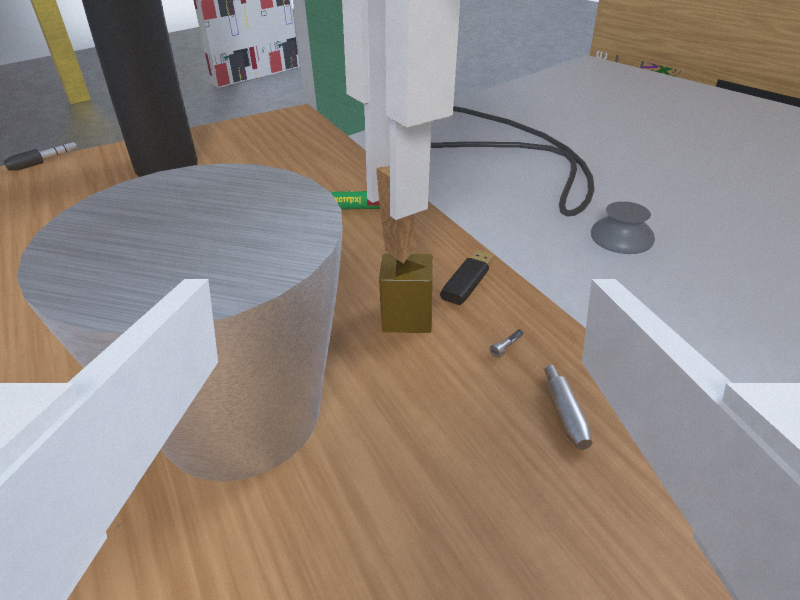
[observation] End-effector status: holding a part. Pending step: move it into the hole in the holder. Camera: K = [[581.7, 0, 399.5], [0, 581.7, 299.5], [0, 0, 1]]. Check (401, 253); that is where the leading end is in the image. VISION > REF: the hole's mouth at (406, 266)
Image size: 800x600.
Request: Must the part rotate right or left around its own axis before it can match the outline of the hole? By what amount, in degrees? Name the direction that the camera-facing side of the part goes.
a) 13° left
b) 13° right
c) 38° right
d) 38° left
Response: d

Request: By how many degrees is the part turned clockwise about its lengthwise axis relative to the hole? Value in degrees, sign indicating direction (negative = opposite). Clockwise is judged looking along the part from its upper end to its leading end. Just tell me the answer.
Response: -38

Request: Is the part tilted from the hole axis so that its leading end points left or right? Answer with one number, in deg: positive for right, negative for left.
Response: +4

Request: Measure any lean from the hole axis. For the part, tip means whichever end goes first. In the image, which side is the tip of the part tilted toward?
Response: Right

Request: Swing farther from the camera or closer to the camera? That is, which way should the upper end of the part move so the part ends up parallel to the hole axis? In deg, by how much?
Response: 0°
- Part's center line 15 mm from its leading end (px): (398, 228)
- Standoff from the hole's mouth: 7.2 mm
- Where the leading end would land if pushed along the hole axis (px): (401, 264)
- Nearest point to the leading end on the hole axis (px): (406, 255)
